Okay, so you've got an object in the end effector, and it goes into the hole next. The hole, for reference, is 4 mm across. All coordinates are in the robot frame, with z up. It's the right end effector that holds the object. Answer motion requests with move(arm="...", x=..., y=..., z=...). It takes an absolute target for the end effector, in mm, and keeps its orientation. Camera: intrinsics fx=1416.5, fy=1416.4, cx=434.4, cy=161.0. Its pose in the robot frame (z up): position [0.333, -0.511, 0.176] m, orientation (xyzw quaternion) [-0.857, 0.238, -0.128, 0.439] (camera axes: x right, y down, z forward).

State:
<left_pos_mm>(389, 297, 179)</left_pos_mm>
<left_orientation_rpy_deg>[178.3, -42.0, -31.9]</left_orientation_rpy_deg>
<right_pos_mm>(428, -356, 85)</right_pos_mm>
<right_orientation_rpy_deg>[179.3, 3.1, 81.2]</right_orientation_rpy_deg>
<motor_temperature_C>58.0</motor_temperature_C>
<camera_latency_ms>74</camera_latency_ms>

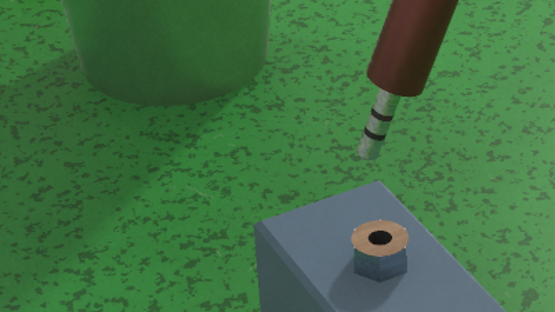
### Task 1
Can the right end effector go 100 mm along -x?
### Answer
move(arm="right", x=328, y=-356, z=85)
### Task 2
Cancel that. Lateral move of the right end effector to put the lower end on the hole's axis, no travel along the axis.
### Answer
move(arm="right", x=433, y=-352, z=85)
